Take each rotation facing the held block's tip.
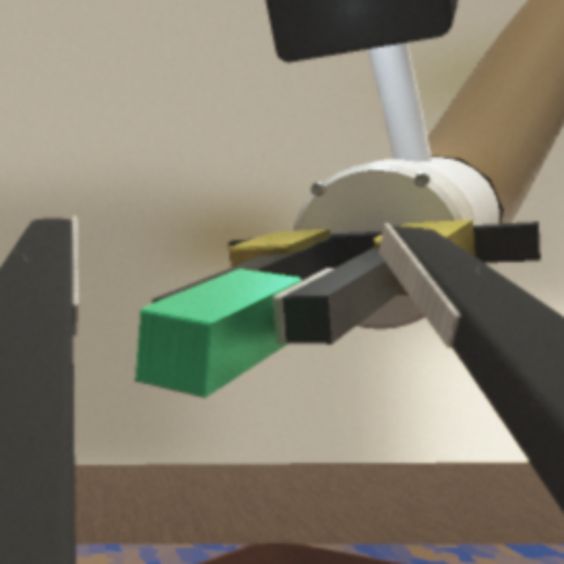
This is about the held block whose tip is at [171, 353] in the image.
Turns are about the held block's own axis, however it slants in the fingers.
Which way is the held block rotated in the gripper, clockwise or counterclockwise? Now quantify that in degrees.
11° clockwise
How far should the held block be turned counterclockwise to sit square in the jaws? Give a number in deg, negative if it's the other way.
11
